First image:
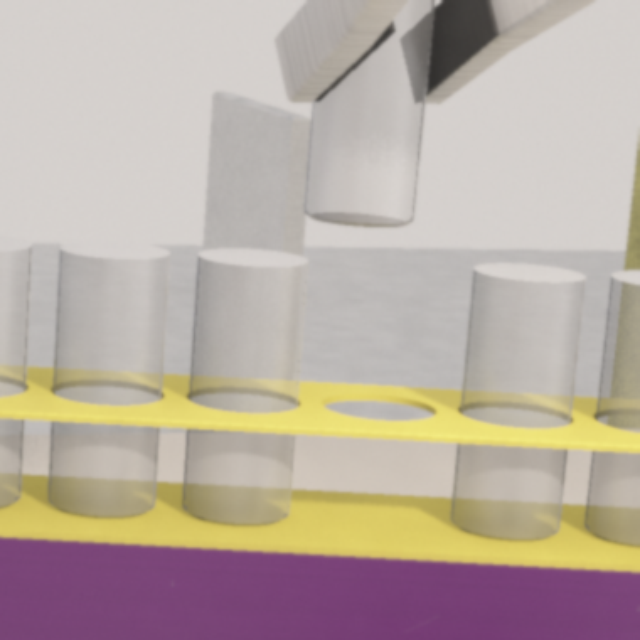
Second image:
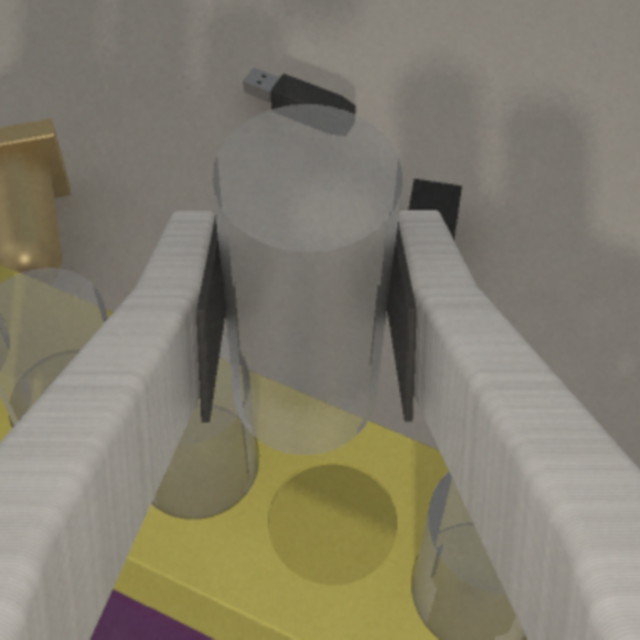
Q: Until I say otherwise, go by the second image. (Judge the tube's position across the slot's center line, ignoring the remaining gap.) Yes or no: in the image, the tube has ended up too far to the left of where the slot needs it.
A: Yes
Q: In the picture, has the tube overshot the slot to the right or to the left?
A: It has overshot to the left.
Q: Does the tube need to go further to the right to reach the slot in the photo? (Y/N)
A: Y
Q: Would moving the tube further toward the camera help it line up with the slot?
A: Yes
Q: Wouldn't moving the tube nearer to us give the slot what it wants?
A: Yes
